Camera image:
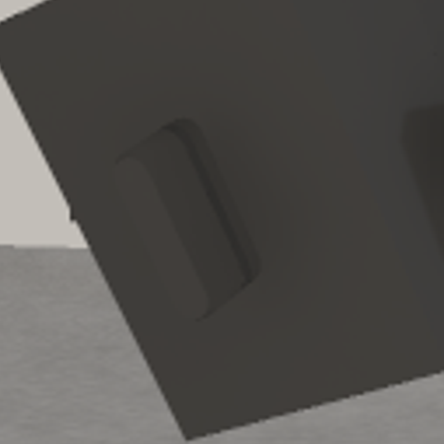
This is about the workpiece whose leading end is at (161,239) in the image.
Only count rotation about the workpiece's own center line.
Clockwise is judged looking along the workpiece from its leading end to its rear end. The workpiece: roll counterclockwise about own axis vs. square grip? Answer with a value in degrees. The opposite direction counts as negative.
19
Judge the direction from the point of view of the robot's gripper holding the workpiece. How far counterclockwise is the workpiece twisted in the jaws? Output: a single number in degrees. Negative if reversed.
-19
